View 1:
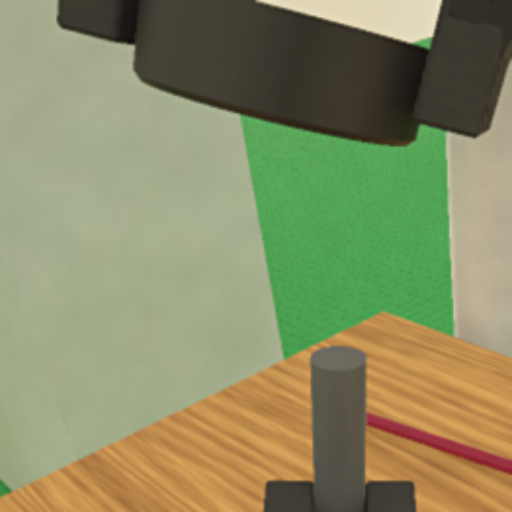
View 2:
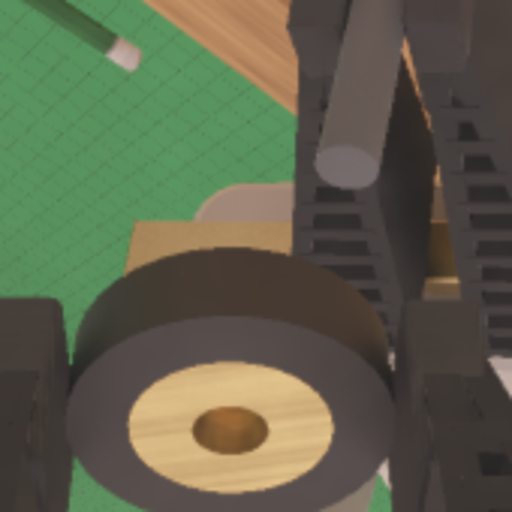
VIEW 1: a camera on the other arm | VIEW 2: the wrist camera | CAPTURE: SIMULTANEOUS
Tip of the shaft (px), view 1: (338, 357)
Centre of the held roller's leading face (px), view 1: (276, 111)
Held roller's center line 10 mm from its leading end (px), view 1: (294, 15)
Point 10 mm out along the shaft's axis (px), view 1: (337, 285)
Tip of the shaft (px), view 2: (346, 167)
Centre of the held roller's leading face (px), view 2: (231, 357)
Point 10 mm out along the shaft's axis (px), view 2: (332, 233)
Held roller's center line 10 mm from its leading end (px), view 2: (230, 430)
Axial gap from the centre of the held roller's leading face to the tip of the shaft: 30 mm
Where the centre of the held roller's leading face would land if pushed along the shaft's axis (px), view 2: (283, 147)
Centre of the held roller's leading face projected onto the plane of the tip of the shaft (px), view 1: (287, 346)

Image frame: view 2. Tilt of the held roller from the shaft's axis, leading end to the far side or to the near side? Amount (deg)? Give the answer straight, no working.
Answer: 11° to the far side

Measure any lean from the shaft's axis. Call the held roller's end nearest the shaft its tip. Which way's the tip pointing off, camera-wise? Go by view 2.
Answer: Away from the camera.

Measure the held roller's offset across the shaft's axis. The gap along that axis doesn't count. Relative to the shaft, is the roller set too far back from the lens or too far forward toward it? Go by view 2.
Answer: Too far forward toward the lens, 1 mm.

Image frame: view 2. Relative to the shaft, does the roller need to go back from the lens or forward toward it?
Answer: Back from the lens, 1 mm.

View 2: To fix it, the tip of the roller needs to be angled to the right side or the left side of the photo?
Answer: It needs to be angled to the right side.

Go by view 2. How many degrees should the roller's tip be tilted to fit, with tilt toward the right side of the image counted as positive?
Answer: 10°

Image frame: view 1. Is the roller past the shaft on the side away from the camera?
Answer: Yes

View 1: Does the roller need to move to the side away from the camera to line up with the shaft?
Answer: No
